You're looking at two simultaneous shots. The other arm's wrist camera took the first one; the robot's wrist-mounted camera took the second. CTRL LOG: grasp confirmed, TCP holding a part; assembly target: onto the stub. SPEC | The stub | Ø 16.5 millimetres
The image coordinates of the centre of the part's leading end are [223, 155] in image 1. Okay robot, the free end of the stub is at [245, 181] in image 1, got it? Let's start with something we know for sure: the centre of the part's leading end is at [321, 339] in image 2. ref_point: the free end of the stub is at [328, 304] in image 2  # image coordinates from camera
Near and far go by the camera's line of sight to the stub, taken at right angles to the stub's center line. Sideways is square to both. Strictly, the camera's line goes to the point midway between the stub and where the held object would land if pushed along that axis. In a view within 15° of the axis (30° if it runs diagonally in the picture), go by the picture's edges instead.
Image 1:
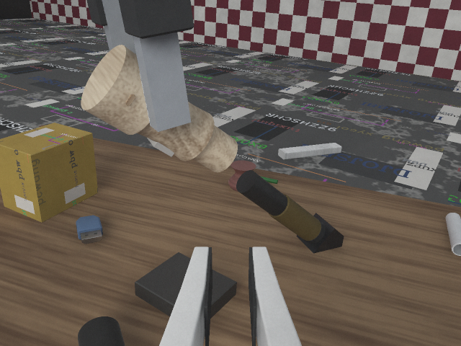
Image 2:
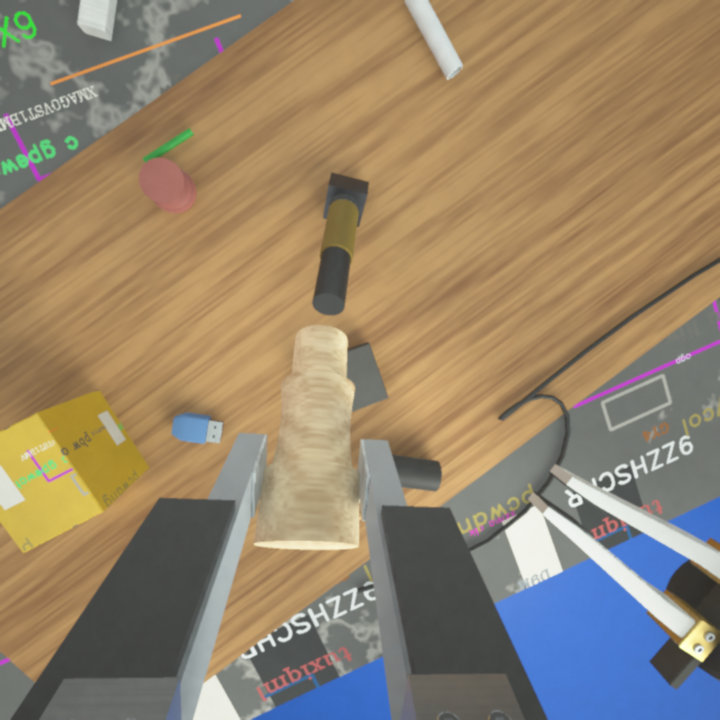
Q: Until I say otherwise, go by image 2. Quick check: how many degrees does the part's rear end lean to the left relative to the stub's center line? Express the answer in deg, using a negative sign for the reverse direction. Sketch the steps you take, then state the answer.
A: Leading end at [321, 339]
50 mm back along its center line: [314, 446]
If it were straight, that would be at [304, 443]
The difference has a component of 9.9 px to the right
At about 2.59 px/mm, that's 9.9 / 2.59 = 3.8 mm
Its rear end leans asin(3.8 / 50) = 4° that way, so its leading end points to the left
So: -4
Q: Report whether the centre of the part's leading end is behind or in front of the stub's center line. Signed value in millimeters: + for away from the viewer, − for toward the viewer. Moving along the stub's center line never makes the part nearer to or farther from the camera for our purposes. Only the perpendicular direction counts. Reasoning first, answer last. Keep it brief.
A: Image 2: leading end at [321, 339], stub at [328, 304]
Image 1: leading end at [223, 155], stub at [245, 181]
Let g be the gap along the axis, d the offset away from image 2's camera, and s the offset to the right in image 2
s ≈ -0.5 mm
In image 2 it looks 15.9 mm out along the axis: 0.75 g + 0.66 d = 15.9
In image 1 it looks -4.7 mm across the axis (down is positive): 1.0 d + 0.04 s = -4.7
Solving: g = 25.3 mm, d = -4.7 mm
So: -4.7
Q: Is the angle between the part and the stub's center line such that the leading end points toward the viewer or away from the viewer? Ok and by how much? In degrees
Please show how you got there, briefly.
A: Leading end at [321, 339]
50 mm back along its center line: [314, 446]
If it were straight, that would be at [304, 443]
The difference has a component of 2.9 px away from the viewer
At about 0.94 px/mm, that's 2.9 / 0.94 = 3.1 mm
Its rear end leans asin(3.1 / 50) = 4° that way, so its leading end points toward the viewer
So: toward, 4°
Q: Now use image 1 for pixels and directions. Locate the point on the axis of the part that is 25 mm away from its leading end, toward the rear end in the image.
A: [193, 135]
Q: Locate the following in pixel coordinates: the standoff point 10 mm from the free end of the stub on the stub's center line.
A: [235, 173]
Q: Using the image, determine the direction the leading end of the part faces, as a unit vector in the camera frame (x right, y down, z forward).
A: [0.67, 0.41, 0.62]
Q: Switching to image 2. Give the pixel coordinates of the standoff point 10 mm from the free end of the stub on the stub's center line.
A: [326, 320]
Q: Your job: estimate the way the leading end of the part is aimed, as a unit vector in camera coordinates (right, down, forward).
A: [0.01, -0.87, 0.50]
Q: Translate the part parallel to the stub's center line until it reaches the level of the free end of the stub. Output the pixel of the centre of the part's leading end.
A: [328, 298]
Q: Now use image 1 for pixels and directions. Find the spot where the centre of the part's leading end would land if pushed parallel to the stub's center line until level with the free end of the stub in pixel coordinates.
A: [249, 175]
